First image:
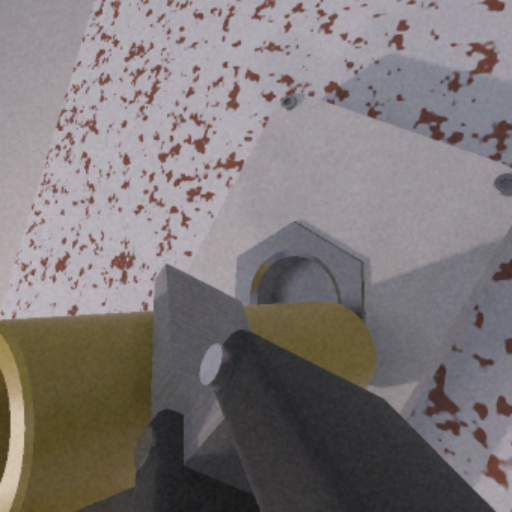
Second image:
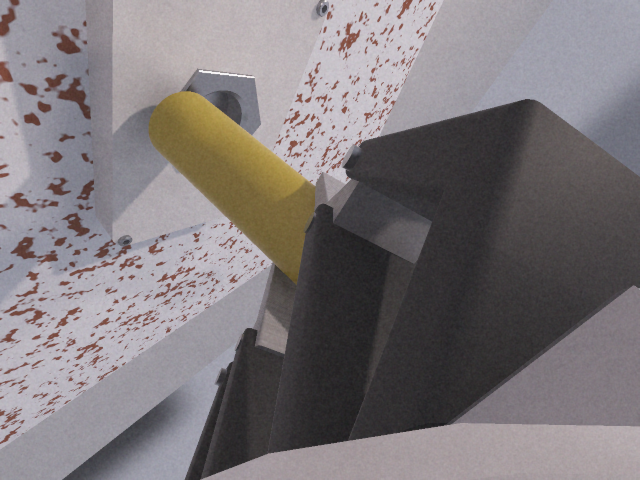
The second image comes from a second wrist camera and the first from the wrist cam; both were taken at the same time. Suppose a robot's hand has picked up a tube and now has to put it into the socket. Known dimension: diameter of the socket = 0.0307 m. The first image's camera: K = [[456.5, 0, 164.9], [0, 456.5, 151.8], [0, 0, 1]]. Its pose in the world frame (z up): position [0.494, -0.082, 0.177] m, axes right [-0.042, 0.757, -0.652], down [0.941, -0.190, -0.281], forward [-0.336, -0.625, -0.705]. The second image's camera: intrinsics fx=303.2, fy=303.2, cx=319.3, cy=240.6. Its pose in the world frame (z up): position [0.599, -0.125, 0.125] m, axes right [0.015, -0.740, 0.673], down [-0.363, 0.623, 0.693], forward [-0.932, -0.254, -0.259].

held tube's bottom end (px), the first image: (329, 348)
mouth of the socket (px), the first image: (292, 299)
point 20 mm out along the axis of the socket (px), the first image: (264, 295)
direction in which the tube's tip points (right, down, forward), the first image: [0.70, 0.20, 0.69]
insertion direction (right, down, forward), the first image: [0.65, 0.28, 0.70]
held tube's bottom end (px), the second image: (184, 126)
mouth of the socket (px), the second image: (216, 126)
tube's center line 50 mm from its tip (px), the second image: (265, 198)
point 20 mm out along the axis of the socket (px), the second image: (242, 152)
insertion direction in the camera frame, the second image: [-0.67, -0.69, 0.26]
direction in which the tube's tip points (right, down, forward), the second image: [-0.72, -0.62, 0.31]
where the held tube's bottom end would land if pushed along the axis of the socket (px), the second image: (176, 118)
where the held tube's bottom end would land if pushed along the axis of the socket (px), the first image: (336, 347)
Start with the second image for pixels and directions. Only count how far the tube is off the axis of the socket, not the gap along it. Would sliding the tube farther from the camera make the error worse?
No
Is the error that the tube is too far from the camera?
No
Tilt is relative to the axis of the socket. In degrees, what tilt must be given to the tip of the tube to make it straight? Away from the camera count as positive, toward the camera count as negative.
-3.3°
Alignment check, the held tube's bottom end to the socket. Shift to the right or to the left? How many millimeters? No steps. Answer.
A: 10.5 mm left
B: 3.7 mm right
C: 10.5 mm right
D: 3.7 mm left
C
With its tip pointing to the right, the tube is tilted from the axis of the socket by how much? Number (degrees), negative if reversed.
-4.5
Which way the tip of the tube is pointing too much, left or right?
It points too much to the left.
